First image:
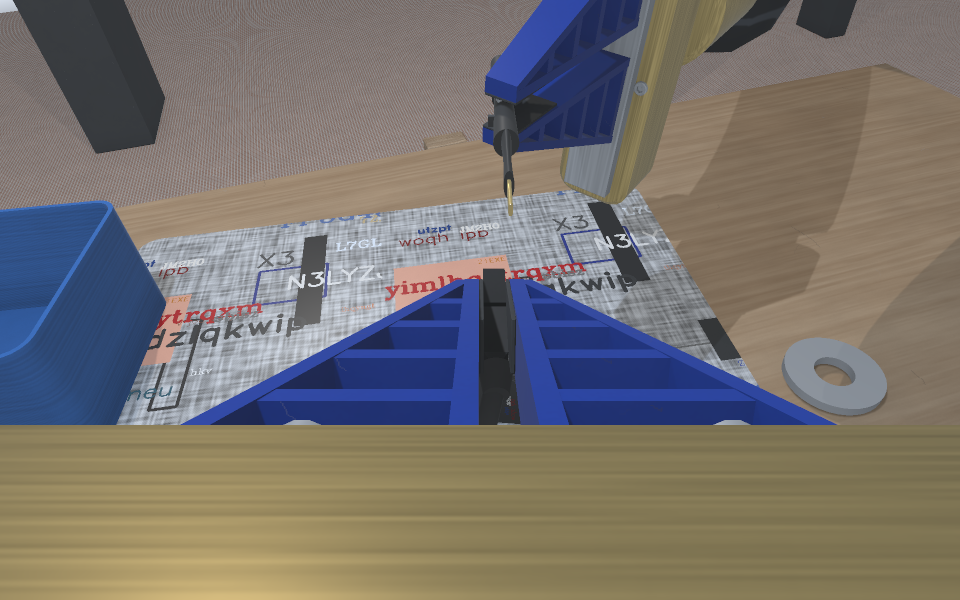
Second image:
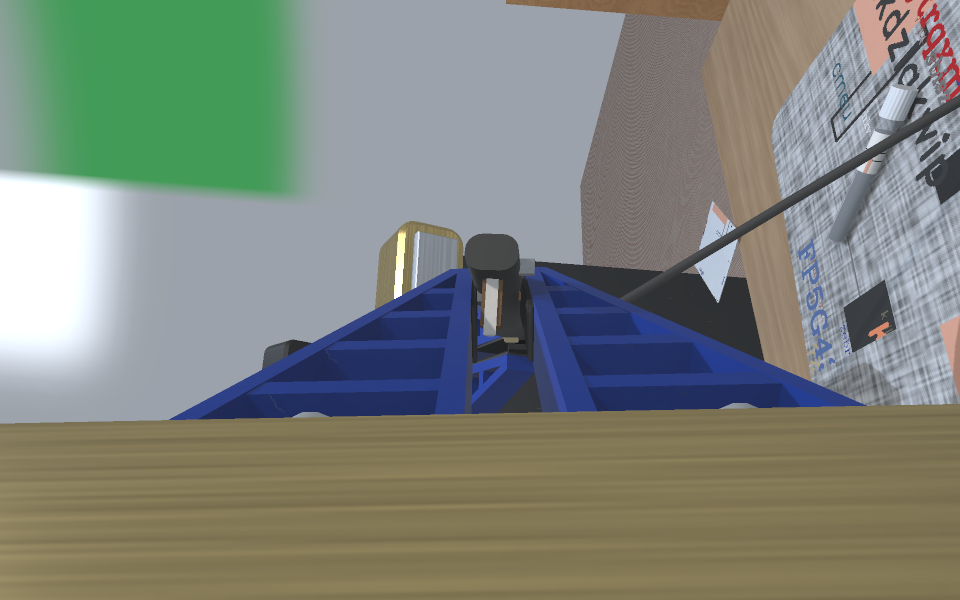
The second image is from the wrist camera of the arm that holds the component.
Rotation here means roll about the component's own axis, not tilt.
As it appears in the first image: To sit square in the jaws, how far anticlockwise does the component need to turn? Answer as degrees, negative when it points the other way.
-5
